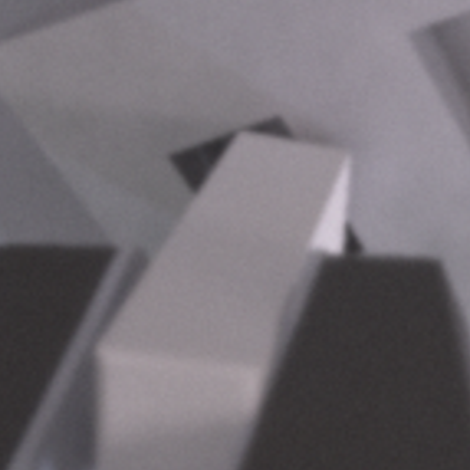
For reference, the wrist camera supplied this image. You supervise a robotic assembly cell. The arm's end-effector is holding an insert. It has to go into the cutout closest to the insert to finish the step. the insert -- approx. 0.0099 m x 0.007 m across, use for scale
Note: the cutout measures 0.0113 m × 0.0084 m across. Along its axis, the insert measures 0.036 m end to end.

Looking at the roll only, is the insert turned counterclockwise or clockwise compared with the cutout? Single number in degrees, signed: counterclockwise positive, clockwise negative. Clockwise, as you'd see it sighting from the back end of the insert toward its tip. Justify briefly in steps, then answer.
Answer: Across its tip, its midline runs from [246, 195] to [338, 210]
Matched to the cutout, that would run from [253, 217] to [332, 188]
So it's rolled about 34° clockwise
So: -34

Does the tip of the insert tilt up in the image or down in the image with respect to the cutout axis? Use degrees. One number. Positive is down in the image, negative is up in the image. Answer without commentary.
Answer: 0

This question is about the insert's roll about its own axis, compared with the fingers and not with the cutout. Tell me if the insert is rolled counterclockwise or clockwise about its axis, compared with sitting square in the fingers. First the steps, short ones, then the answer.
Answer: Across its tip, its midline runs from [246, 195] to [338, 210]
Square in the fingers, that would run from [247, 204] to [337, 201]
So it's rolled about 14° clockwise
So: clockwise

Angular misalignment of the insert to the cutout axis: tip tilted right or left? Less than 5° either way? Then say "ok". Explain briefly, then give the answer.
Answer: Tip at [293, 203]
30 mm back along its center line: [199, 396]
If it were straight, that would be at [177, 396]
The difference has a component of 21.3 px right
At about 20.41 px/mm, that's 21.3 / 20.41 = 1.0 mm
Its back end leans asin(1.0 / 30) = 2° that way, so its tip points left
So: ok

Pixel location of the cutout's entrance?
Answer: [270, 204]

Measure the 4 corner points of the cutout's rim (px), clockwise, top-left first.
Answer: [166, 155], [279, 114], [366, 250], [260, 290]

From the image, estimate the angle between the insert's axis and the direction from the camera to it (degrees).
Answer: 23

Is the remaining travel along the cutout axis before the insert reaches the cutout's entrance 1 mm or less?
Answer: yes

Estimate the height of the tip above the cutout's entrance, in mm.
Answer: 0.6

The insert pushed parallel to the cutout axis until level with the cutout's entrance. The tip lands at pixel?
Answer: [294, 200]

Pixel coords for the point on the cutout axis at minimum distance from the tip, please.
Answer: [268, 207]
